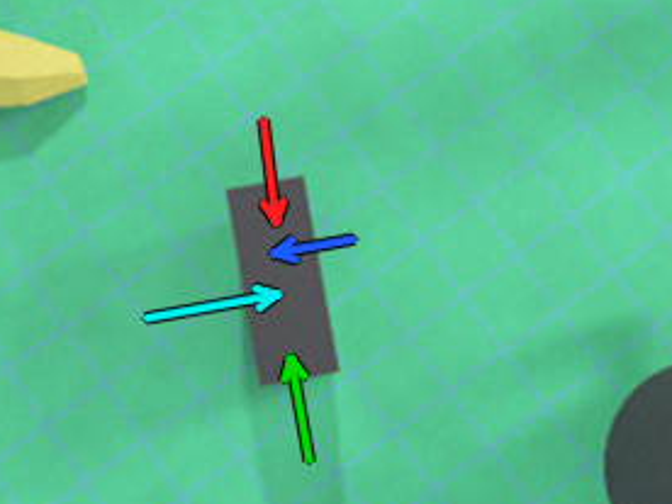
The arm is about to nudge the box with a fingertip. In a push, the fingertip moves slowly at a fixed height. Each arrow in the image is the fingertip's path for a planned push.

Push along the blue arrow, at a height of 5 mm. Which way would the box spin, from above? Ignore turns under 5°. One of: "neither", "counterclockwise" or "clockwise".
counterclockwise
